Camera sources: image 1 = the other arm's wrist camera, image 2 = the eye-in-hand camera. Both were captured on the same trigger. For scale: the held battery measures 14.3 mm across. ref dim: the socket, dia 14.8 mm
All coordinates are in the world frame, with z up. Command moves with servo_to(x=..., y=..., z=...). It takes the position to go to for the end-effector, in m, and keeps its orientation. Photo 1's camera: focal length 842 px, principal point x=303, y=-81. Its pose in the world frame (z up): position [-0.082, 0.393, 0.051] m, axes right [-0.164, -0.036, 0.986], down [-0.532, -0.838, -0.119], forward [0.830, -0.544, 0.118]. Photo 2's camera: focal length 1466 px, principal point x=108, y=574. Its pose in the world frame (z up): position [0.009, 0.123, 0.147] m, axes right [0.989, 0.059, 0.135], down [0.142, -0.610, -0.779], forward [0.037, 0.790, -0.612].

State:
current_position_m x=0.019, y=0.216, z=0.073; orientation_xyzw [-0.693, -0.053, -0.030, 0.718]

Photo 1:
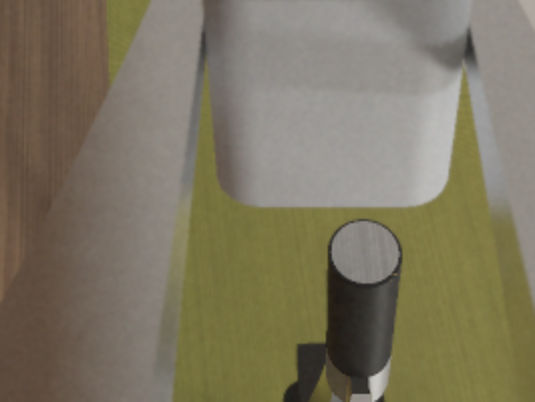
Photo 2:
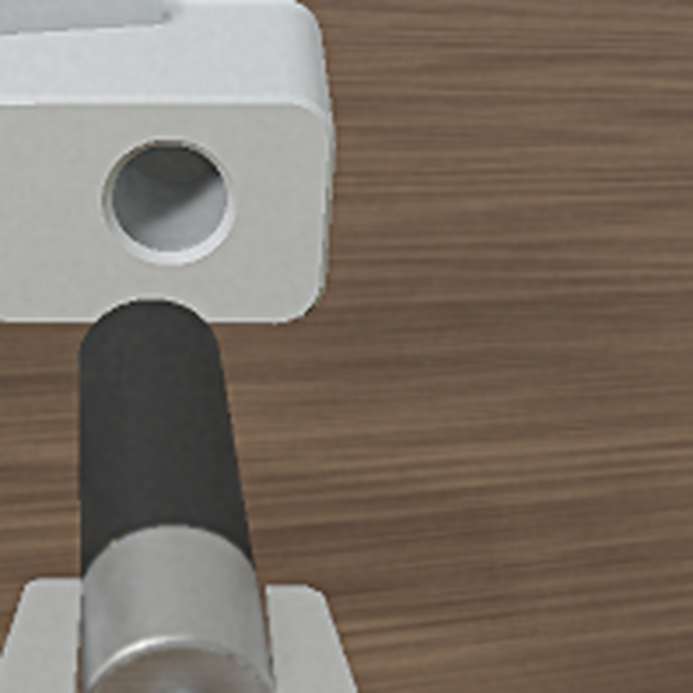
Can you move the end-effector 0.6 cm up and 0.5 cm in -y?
servo_to(x=0.019, y=0.211, z=0.079)
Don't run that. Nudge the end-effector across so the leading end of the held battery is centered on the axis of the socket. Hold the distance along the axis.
servo_to(x=0.020, y=0.216, z=0.067)
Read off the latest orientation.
[-0.693, -0.053, -0.030, 0.718]
